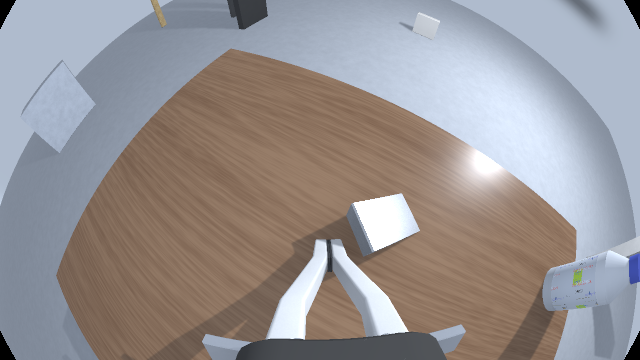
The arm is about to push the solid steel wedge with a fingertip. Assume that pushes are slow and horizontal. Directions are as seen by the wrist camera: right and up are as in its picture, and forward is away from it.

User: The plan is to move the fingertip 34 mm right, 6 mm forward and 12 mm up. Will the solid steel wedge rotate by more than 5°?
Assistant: No.
